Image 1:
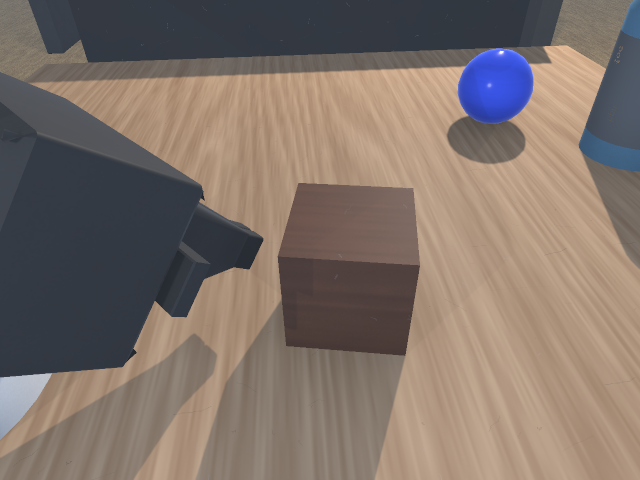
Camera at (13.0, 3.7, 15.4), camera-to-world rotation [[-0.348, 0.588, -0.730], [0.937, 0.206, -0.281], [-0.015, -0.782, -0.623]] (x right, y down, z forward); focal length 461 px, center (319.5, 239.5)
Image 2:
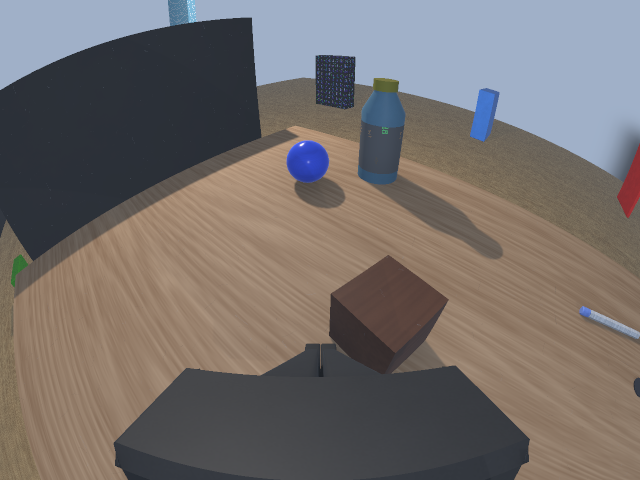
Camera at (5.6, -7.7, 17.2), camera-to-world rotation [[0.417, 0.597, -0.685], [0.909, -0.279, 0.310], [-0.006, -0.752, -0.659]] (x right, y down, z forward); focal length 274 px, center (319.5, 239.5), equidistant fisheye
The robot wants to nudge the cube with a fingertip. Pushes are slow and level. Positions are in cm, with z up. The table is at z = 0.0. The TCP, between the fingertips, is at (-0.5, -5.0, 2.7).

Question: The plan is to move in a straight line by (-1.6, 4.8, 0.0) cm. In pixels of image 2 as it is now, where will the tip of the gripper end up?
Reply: (377, 305)

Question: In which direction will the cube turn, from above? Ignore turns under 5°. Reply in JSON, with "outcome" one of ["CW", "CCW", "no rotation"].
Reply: {"outcome": "CW"}
